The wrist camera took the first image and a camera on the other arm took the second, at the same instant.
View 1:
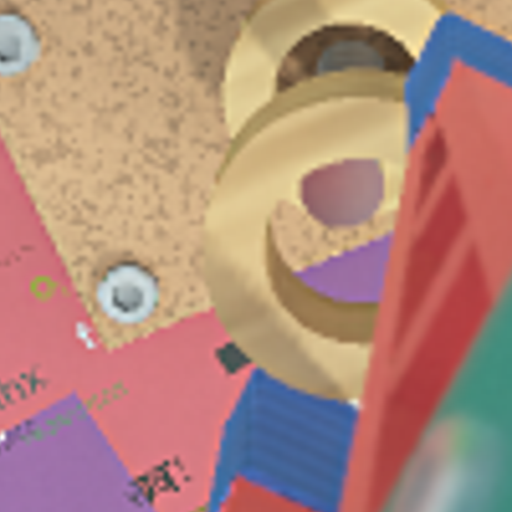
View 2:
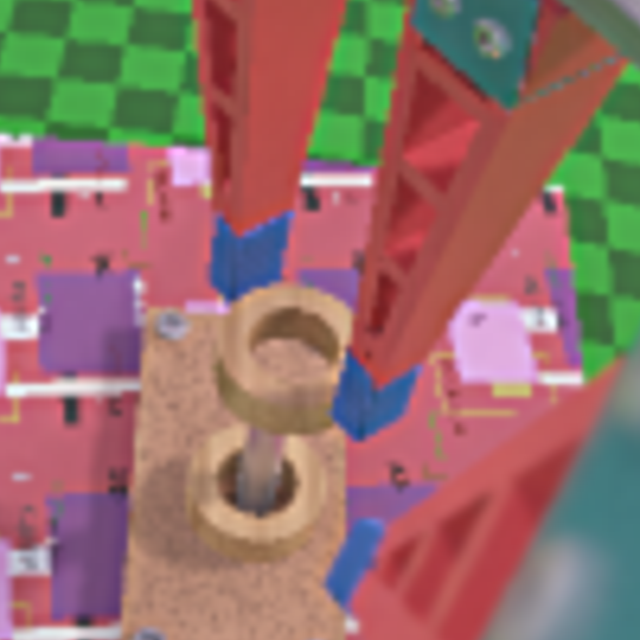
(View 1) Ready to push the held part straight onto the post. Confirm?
Yes. It's lined up and straight, so slide it straight on.
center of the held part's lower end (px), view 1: (362, 214)
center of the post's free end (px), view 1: (341, 187)
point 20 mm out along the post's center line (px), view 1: (335, 273)
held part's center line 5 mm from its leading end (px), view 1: (361, 235)
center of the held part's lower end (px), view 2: (287, 375)
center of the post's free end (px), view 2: (275, 394)
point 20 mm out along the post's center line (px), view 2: (289, 324)
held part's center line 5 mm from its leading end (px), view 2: (291, 357)
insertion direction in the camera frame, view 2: [-0.06, 0.43, 0.90]
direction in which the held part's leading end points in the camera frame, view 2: [-0.06, 0.44, 0.90]
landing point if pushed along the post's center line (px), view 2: (284, 389)
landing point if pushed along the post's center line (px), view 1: (363, 198)
